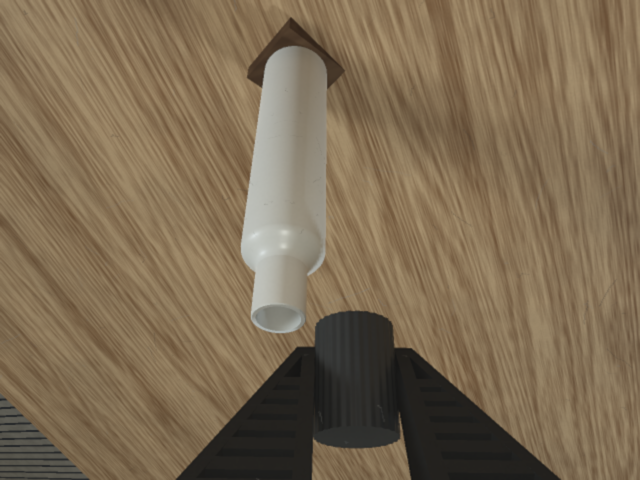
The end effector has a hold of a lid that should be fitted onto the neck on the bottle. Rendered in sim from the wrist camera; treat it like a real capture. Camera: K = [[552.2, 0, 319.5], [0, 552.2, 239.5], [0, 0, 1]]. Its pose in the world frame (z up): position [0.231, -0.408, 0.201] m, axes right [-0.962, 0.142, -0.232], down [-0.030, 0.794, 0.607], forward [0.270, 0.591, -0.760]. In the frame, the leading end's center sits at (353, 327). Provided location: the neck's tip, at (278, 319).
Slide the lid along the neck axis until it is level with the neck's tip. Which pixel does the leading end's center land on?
(353, 319)
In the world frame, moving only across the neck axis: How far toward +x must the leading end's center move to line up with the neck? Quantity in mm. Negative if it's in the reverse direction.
+18
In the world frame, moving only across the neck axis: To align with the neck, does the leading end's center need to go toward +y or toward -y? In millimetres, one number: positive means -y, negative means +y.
+3
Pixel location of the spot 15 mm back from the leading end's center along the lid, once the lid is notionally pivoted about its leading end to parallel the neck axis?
(355, 383)
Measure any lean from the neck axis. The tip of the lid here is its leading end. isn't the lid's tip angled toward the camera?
yes
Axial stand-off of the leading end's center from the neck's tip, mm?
2 mm
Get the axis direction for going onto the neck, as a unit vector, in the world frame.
[0.19, -0.22, -0.96]
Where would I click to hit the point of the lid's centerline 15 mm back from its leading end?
(355, 386)
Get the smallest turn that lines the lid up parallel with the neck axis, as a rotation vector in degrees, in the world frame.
[6, -1, 1]
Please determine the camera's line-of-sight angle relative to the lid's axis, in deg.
65°
